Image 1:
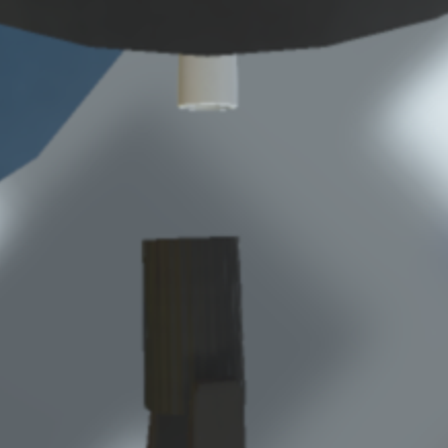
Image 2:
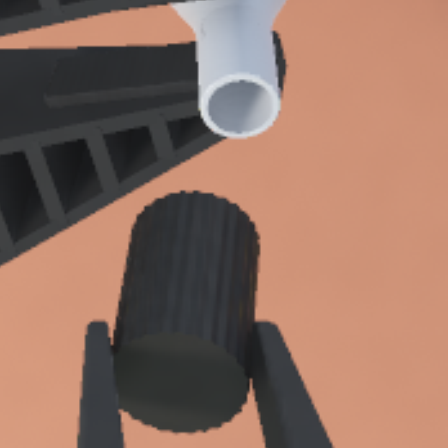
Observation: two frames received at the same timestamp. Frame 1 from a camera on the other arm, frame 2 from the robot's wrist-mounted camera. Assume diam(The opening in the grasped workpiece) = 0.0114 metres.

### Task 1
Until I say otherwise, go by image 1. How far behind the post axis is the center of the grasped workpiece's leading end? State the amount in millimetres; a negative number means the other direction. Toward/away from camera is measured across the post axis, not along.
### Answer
-7.2
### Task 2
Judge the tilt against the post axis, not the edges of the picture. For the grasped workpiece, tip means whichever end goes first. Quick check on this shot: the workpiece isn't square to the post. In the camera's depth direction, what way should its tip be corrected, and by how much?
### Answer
Toward the camera, 6°
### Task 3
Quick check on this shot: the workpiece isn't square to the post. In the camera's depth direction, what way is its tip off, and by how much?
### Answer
Away from the camera, 6°
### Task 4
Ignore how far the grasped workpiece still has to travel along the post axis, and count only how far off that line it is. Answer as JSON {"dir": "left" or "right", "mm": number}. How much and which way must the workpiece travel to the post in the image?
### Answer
{"dir": "right", "mm": 2.8}
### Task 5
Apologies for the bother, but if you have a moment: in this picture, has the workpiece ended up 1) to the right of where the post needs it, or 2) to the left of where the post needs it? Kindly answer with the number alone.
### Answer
2
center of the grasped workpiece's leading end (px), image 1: [190, 238]
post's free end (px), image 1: [207, 107]
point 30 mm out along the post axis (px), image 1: [207, 284]
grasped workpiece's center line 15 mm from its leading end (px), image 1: [193, 337]
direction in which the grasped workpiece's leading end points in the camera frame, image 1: [-0.03, -0.97, 0.23]
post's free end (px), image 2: [240, 107]
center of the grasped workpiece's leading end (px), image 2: [194, 241]
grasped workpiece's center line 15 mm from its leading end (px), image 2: [184, 324]
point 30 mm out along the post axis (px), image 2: [253, 258]
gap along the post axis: 21.8 mm
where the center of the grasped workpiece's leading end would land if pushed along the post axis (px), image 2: [190, 134]
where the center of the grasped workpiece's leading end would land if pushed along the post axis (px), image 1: [191, 103]
